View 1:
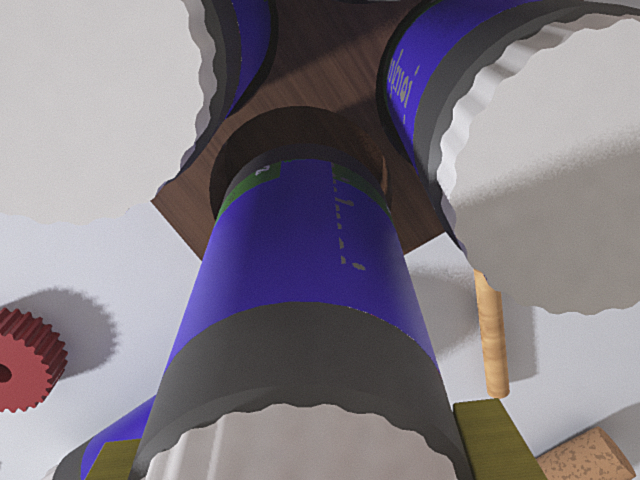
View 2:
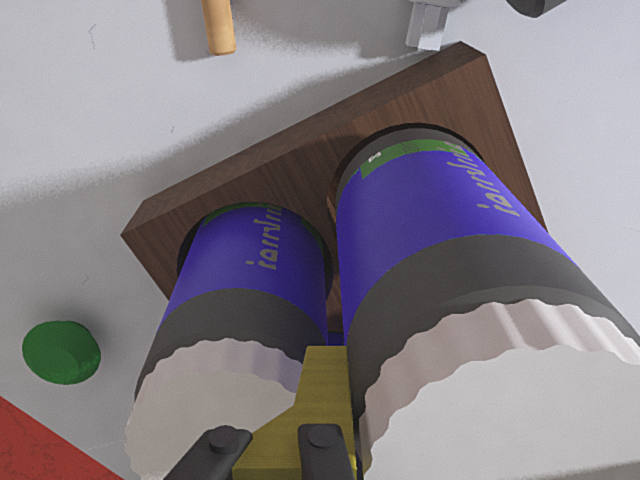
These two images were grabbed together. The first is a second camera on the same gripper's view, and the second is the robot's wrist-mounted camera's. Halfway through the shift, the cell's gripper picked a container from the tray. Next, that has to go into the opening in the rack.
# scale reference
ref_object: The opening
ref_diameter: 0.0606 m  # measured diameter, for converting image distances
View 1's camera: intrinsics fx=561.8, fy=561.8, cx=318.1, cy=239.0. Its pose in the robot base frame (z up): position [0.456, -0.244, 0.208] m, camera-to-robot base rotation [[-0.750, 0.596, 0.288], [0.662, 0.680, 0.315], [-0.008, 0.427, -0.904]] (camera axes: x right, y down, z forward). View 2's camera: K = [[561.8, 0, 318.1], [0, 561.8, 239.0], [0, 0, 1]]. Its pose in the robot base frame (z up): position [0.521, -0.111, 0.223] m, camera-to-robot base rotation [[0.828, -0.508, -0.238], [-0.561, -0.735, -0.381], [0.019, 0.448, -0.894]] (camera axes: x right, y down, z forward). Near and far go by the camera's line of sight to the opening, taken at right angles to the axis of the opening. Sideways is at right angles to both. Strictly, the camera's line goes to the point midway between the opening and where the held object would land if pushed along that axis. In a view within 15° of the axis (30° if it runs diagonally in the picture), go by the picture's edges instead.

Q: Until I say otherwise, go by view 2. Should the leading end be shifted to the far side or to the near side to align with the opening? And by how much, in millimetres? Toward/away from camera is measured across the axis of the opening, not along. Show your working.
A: View 2: leading end at (411, 202), opening at (409, 204)
View 1: leading end at (305, 221), opening at (300, 197)
Let g be the gap along the axis, d the offset away from view 2's camera, and s the offset to the right in view 2
s ≈ 0.9 mm
In view 2 it looks -0.1 mm out along the axis: 0.42 g + 0.91 d = -0.1
In view 1 it looks 7.5 mm out along the axis: 0.36 g - 0.73 d + 0.58 s = 7.5
Solving: g = 9.9 mm, d = -4.7 mm
=> Far side, 4.7 mm
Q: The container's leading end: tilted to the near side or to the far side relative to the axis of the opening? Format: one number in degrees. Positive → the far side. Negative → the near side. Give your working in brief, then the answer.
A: If it were straight, the container would be seen about 25° from end-on
It's seen about 23° from end-on
Its rear end leans 25 - 23 = 2° to the near side, so its leading end points to the far side
=> 2
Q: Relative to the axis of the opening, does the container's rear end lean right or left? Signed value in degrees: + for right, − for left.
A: 0
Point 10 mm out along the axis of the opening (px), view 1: (299, 209)
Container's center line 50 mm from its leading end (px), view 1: (304, 311)
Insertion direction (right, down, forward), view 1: [0.01, -0.43, 0.90]
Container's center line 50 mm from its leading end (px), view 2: (439, 270)
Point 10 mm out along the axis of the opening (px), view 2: (414, 215)
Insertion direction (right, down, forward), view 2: [-0.02, -0.45, 0.89]
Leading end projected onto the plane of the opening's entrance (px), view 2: (407, 192)
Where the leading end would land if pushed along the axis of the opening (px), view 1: (306, 210)
